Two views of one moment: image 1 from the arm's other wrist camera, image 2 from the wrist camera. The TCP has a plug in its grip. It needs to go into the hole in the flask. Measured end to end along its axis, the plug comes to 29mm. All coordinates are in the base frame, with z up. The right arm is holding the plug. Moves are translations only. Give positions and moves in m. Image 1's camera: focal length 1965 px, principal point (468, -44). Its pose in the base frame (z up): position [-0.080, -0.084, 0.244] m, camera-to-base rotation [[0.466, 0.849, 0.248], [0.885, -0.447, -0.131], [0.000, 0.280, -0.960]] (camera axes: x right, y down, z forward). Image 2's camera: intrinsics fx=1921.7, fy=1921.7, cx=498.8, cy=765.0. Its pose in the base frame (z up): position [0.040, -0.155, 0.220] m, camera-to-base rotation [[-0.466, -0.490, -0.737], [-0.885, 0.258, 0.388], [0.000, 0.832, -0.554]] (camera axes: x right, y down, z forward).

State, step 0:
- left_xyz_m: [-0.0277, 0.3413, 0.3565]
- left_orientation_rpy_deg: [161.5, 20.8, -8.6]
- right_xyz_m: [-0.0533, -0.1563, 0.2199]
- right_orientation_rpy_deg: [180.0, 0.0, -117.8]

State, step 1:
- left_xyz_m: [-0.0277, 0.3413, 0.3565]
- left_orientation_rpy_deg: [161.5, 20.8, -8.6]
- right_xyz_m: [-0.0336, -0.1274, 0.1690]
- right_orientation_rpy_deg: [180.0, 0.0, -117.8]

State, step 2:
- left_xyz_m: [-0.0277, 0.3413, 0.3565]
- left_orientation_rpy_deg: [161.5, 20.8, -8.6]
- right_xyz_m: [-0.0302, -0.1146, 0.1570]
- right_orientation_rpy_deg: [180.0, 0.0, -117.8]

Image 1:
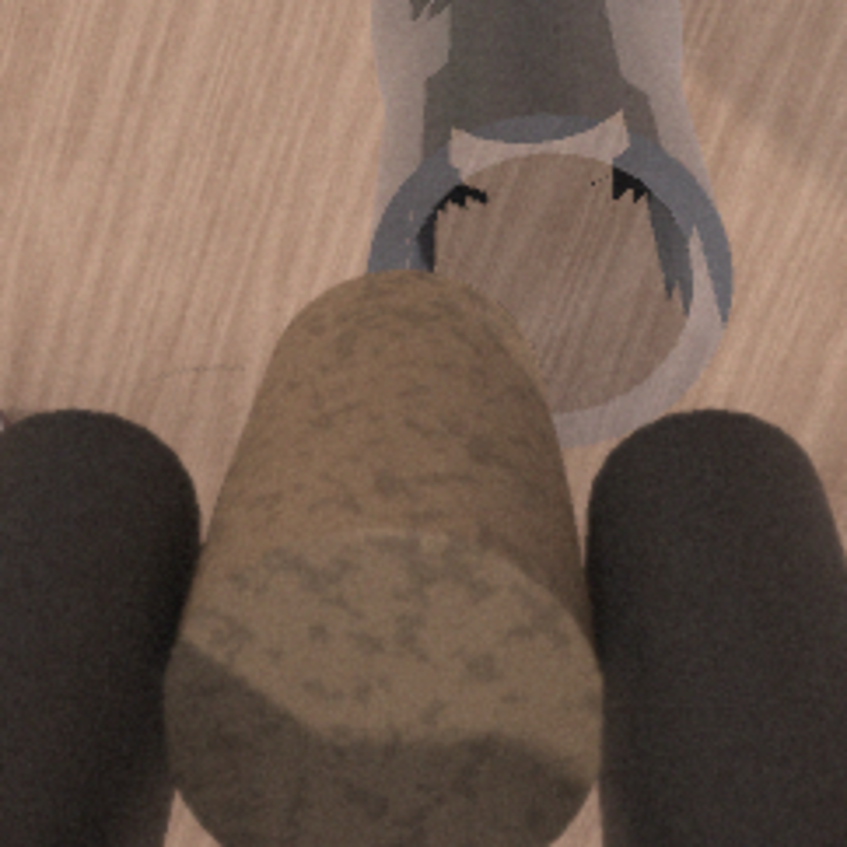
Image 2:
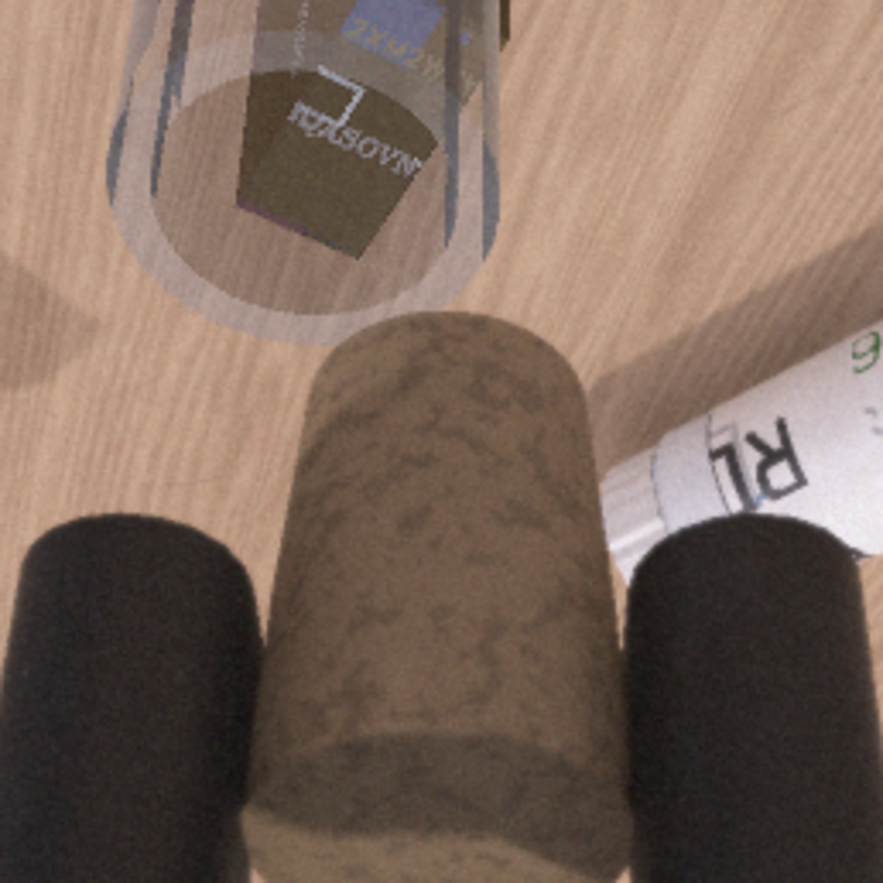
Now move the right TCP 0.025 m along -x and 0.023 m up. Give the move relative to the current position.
[-0.0250, 0.0000, 0.0230]
